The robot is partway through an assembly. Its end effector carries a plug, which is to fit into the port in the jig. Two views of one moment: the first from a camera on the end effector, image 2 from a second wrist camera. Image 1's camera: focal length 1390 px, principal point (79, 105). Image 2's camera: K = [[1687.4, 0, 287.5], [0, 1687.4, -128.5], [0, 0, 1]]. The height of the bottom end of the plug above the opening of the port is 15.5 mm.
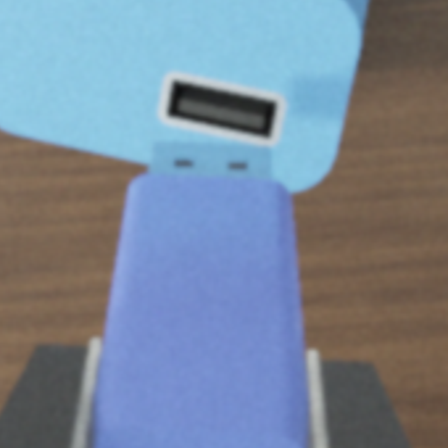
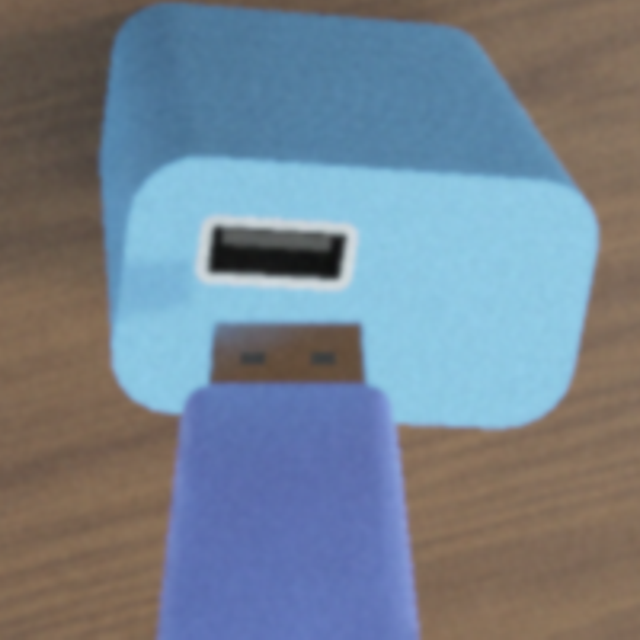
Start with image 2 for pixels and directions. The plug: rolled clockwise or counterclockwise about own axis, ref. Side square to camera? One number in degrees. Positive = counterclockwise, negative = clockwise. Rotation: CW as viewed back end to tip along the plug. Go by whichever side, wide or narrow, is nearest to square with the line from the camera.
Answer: 0
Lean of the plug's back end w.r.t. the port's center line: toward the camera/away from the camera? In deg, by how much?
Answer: toward, 3°
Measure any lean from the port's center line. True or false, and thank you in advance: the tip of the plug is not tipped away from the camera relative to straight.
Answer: False
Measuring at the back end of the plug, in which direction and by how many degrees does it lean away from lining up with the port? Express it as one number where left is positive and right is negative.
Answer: +7°
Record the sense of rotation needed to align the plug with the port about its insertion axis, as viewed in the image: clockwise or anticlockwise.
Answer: clockwise
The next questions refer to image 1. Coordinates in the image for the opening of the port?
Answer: (221, 108)
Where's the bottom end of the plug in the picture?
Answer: (210, 162)
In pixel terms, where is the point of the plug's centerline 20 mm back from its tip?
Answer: (207, 253)
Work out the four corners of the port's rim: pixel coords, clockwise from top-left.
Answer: (171, 77), (279, 100), (271, 140), (164, 116)
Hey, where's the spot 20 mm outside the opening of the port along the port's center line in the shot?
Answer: (192, 178)
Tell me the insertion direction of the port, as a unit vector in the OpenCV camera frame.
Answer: [0.24, -0.35, 0.91]
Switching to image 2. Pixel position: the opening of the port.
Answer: (277, 253)
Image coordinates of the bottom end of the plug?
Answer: (288, 346)
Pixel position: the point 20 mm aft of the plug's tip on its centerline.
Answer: (288, 497)
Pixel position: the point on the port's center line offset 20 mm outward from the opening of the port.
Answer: (310, 375)
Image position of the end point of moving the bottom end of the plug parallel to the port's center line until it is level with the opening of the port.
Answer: (264, 254)
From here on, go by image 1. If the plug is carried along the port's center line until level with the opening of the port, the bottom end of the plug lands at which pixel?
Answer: (231, 109)
